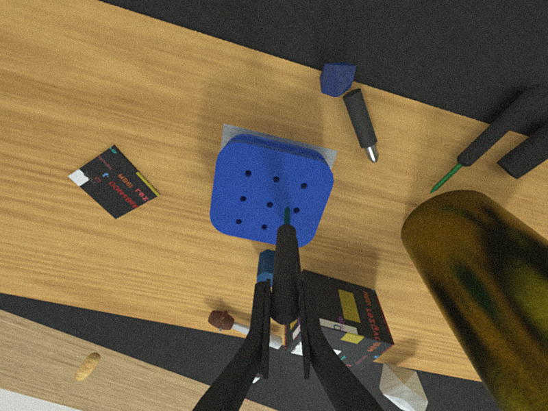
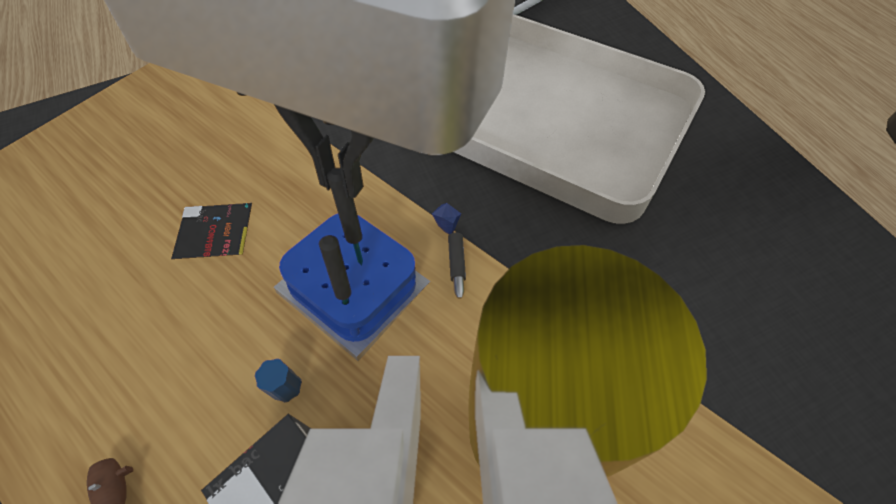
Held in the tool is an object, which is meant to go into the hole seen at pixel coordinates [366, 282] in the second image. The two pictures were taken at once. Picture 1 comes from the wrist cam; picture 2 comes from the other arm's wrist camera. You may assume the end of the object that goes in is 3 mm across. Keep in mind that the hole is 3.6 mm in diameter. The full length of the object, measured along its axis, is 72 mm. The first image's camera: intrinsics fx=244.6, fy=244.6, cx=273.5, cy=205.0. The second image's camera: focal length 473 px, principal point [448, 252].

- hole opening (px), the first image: [296, 210]
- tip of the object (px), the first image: [287, 206]
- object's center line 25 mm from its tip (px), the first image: [286, 231]
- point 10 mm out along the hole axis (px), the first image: [297, 219]
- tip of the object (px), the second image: [361, 265]
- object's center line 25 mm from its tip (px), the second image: [354, 237]
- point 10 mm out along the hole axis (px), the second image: [364, 272]
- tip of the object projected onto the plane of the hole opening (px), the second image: [362, 270]
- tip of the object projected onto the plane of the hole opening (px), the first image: [287, 202]

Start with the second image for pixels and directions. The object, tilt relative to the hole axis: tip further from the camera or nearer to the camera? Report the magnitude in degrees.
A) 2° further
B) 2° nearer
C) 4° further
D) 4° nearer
B

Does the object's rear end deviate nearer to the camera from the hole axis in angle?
no

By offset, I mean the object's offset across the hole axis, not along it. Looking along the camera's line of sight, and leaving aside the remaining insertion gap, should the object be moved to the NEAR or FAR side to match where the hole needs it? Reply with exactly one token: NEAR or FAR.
NEAR

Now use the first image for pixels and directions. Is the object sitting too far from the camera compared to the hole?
No

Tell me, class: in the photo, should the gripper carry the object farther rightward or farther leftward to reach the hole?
It should carry it farther rightward.

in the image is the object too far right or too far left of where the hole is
too far left
